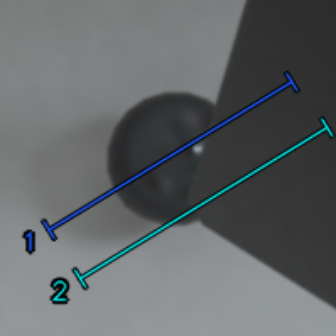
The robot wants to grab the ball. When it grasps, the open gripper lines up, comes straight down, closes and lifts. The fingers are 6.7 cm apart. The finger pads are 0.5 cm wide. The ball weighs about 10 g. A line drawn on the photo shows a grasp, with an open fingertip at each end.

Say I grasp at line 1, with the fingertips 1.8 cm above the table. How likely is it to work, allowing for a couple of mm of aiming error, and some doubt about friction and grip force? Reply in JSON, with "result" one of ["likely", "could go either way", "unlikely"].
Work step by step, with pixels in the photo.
Open fingertips: [49, 229] and [291, 81]
Way in: clear.
The fingers overlap it by 1.4 cm from their tips.
Width at the pads: 3.0 cm
Once gripped, the pads press on it about 10° from head-on.
Weight: about 10 g
Center of mass: [173, 159], 0.1 cm horizontally from the middle of where it's gripped
The pads can hold that.
Answer: {"result": "likely"}
